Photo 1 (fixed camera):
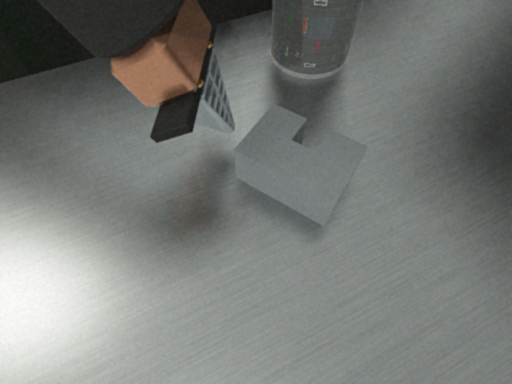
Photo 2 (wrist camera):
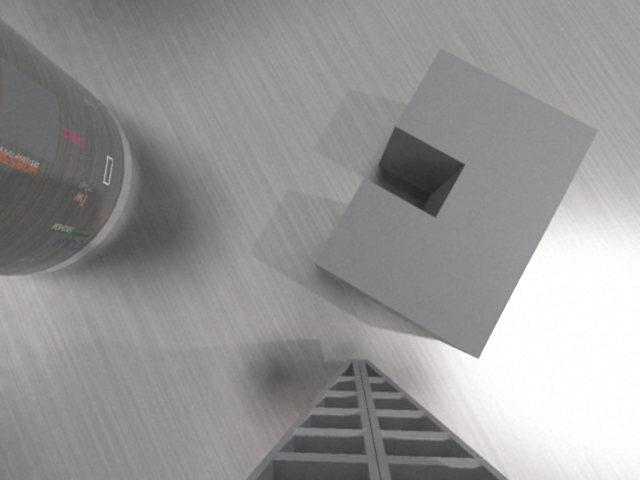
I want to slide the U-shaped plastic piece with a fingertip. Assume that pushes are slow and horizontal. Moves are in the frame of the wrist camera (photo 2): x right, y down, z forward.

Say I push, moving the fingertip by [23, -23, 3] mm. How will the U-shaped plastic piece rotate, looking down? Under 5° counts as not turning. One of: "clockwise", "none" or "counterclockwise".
counterclockwise

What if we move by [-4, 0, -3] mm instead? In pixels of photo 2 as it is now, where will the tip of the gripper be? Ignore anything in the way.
[343, 372]
